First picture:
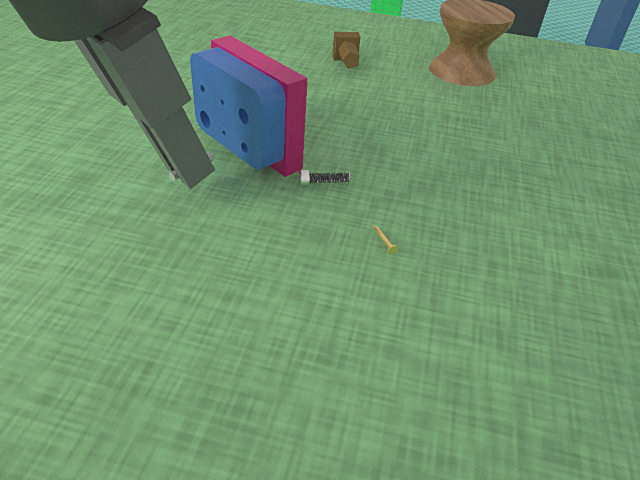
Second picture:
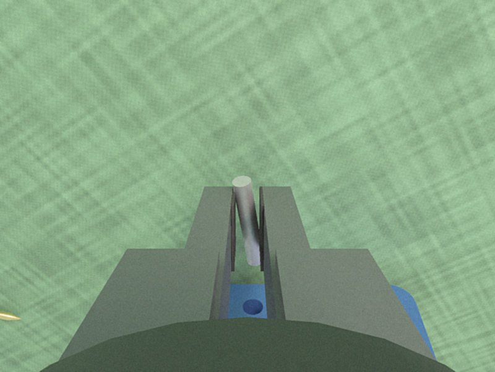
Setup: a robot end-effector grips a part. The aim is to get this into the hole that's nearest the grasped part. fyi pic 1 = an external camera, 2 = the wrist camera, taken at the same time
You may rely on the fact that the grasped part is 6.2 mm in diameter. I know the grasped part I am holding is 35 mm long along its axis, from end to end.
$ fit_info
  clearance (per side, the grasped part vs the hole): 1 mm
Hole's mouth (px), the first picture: [244, 147]
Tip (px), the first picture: [211, 156]
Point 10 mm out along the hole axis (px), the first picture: [233, 152]
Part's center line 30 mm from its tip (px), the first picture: [177, 173]
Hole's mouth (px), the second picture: [252, 306]
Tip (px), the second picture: [255, 259]
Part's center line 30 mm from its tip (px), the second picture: [243, 193]
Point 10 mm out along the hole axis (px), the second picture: [253, 289]
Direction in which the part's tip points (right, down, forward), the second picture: [0.14, 0.81, 0.56]
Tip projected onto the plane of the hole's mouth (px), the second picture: [254, 312]
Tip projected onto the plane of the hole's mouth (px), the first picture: [243, 144]

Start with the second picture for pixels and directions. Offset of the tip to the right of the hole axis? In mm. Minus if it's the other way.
0.9

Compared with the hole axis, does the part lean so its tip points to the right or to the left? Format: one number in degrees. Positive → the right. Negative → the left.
8

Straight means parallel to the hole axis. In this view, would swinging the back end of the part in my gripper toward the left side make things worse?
Yes

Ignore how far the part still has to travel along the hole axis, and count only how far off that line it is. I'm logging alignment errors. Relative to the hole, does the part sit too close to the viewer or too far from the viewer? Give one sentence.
It sits too close to the viewer.

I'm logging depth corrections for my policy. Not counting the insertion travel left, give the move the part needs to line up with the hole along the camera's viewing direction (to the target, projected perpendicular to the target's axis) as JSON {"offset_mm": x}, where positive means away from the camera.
{"offset_mm": 2.7}

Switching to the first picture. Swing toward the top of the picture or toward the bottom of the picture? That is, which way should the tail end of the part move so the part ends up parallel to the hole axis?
Up
